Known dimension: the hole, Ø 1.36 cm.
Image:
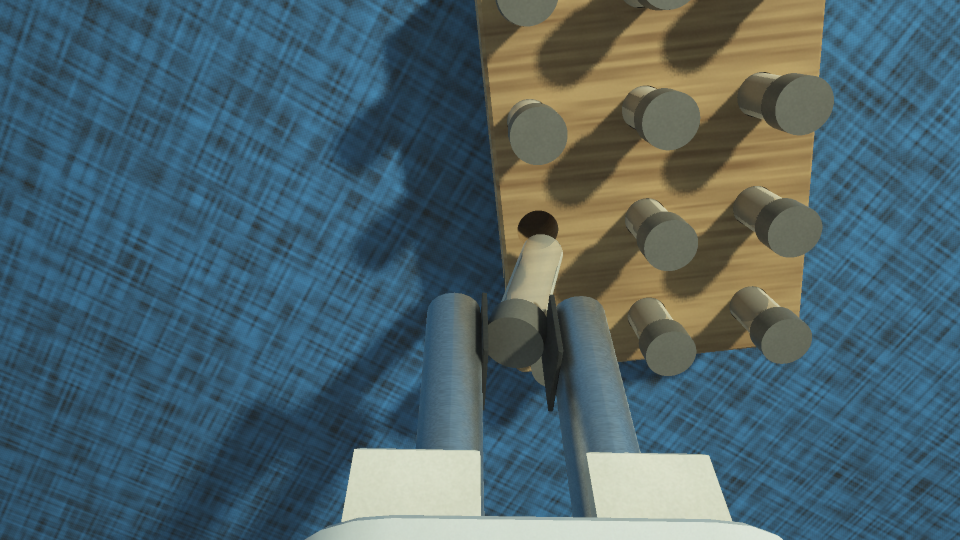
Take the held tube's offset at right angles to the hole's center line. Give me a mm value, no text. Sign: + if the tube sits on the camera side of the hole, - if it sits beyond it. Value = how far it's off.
-3.6

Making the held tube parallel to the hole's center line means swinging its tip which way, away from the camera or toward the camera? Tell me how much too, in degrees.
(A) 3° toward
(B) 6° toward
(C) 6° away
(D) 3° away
D

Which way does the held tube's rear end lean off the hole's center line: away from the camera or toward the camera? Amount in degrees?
3° away

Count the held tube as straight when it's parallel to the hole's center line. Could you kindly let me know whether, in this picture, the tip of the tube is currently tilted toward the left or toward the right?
The tip is tilted toward the right.
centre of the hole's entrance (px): x=537, y=230
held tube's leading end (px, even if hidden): x=542, y=251
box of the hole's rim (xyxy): [517, 210, 558, 249]
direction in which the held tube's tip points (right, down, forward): [0.23, -0.49, 0.84]
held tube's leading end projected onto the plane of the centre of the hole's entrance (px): x=539, y=240
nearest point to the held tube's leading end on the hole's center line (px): x=541, y=240
